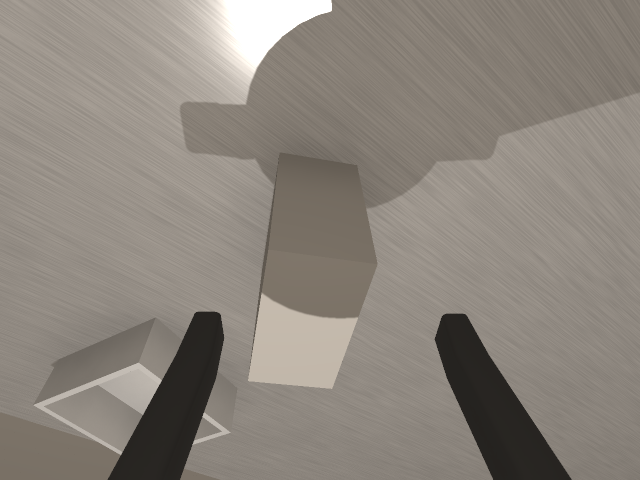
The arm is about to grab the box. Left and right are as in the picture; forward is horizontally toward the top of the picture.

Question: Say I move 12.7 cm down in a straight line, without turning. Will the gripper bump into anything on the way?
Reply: Yes.
